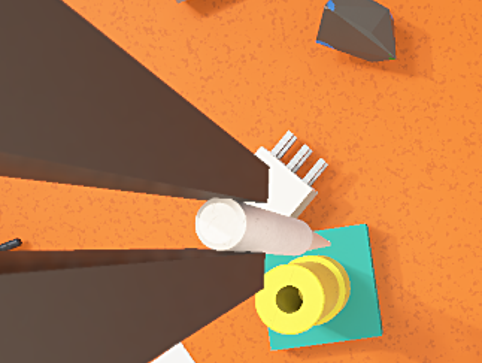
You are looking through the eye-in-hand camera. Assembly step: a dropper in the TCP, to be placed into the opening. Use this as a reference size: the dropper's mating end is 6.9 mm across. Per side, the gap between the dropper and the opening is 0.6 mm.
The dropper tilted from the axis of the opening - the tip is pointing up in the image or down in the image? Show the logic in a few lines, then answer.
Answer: Tip at (328, 243)
50 mm back along its center line: (285, 235)
If it were straight, that would be at (300, 242)
The difference has a component of 6.7 px up in the image
At about 4.63 px/mm, that's 6.7 / 4.63 = 1.4 mm
Its rear end leans asin(1.4 / 50) = 2° that way, so its tip points down in the image
Answer: Down
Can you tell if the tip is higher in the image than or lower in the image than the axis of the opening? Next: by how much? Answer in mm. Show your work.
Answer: Tip at (328, 243), opening at (289, 299)
Gap along the axis ≈ 0.2 mm
Pushed straight in, it lands at (328, 243)
Its miss has a component of 55.8 px up in the image
Scale that way ≈ 3.48 px/mm
Offset = 55.8 / 3.48 = 16.0 mm
Answer: Higher, 16.0 mm
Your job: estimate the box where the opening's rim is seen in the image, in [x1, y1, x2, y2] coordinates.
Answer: [275, 285, 303, 313]
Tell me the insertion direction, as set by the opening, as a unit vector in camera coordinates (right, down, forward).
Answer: [0.09, 0.00, 1.00]
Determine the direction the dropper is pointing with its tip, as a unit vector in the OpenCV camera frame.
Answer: [0.15, 0.02, 0.99]
